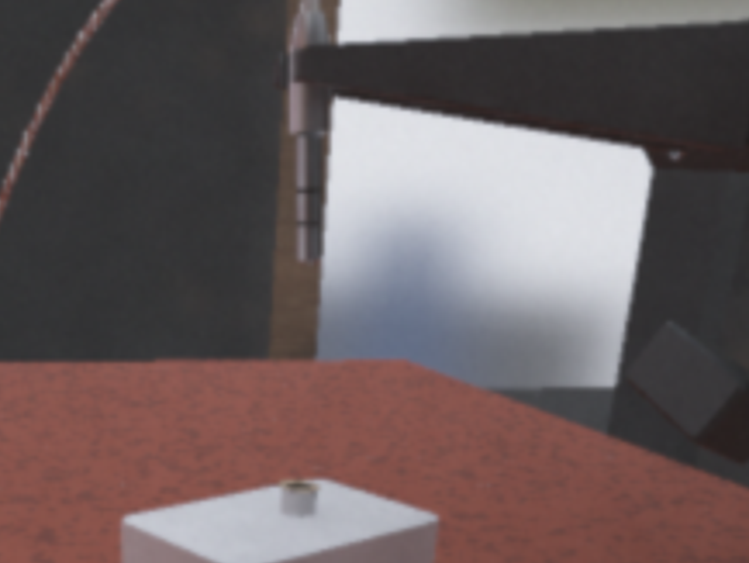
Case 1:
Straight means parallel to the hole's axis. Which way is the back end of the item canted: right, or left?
It's canted left.
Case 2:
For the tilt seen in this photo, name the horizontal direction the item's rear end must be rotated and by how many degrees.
Right, 3.7°
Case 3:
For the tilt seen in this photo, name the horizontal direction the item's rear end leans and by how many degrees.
Left, 3.7°
